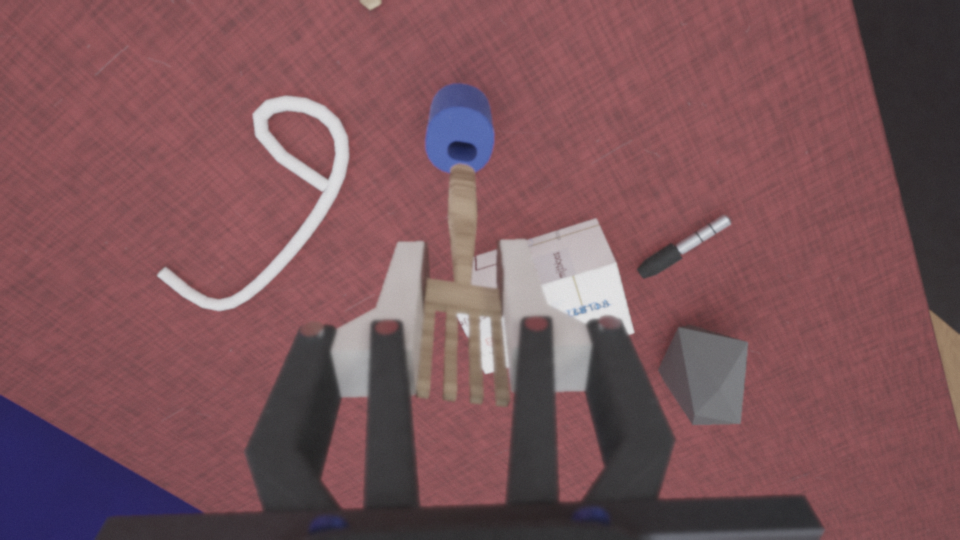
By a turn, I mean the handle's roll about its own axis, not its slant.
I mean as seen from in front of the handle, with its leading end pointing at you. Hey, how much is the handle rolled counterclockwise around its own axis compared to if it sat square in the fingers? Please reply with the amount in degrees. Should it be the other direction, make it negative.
11
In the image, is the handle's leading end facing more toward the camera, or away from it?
Away
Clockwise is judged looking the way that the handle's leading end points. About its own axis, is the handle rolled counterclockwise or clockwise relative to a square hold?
Clockwise
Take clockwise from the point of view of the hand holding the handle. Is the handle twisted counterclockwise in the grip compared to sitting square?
No
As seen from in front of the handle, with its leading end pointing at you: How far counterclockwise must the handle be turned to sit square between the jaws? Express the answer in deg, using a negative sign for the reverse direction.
-11
